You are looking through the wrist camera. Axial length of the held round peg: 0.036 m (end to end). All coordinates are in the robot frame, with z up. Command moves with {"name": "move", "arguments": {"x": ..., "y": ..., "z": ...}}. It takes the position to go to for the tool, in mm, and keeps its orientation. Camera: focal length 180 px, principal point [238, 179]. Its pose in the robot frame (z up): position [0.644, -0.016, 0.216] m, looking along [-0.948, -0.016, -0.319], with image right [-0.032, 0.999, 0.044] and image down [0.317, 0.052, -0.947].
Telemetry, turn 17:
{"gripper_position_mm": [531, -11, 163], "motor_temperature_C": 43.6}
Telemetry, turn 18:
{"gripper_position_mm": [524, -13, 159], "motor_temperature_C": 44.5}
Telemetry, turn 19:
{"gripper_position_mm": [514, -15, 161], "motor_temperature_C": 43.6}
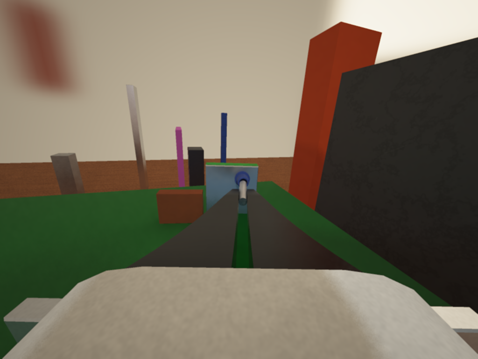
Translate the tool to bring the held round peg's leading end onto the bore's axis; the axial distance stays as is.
{"name": "move", "arguments": {"x": 514, "y": -15, "z": 162}}
